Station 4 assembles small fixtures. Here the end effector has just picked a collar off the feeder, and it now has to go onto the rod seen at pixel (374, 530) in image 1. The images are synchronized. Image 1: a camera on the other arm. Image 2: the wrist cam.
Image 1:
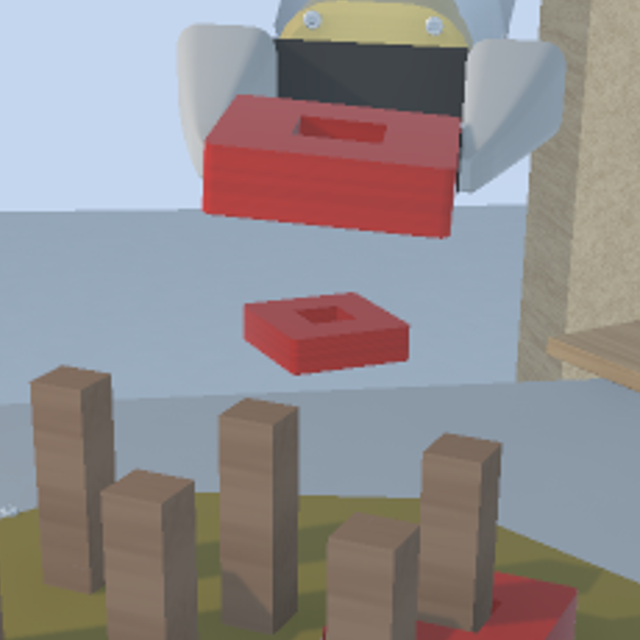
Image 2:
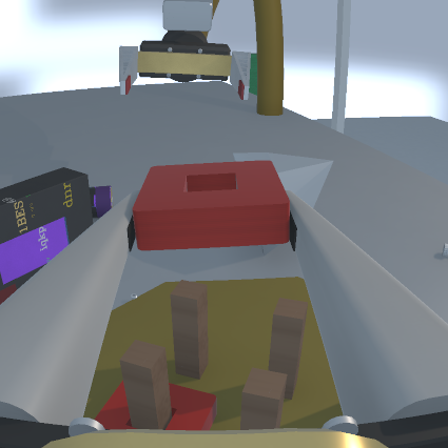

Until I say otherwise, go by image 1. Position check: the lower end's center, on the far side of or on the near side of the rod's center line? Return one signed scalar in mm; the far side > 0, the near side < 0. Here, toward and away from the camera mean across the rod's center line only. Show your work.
Image 1: lower end at (335, 195), rod at (374, 530)
Image 2: lower end at (212, 217), rod at (188, 289)
Let g be the gap along the axis, d the offset away from image 1's camera, and s the offset to the right in image 1
s ≈ -9.9 mm
In image 1 it looks 72.8 mm out along the axis: 0.91 g + 0.41 d + 0.01 s = 72.8
In image 2 it looks 26.9 mm out along the axis: 0.83 g - 0.56 d = 26.9
Solving: g = 61.0 mm, d = 42.4 mm
So: 42.4
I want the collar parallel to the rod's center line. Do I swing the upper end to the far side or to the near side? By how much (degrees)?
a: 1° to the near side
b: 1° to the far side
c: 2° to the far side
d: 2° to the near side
c
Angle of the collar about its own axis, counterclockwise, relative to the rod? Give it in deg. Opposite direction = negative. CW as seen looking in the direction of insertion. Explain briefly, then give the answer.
Across its lower end, its midline runs from (218, 183) to (452, 208)
Matched to the rod, that would run from (230, 175) to (445, 217)
So it's rolled about 19° counterclockwise
So: 19
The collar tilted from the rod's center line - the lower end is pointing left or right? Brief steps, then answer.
Lower end at (335, 195)
10 mm back along its center line: (339, 150)
If it were straight, that would be at (336, 149)
The difference has a component of 2.4 px right
At about 4.65 px/mm, that's 2.4 / 4.65 = 0.5 mm
Its upper end leans asin(0.5 / 10) = 3° that way, so its lower end points left
So: Left
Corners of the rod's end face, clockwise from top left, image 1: (327, 537), (356, 511), (420, 524), (394, 550)
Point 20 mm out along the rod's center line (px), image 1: (377, 442)
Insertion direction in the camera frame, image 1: [-0.05, 0.90, 0.42]
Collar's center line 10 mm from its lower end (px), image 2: (211, 193)
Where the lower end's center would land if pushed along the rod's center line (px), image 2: (213, 340)
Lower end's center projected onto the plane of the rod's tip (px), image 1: (331, 455)
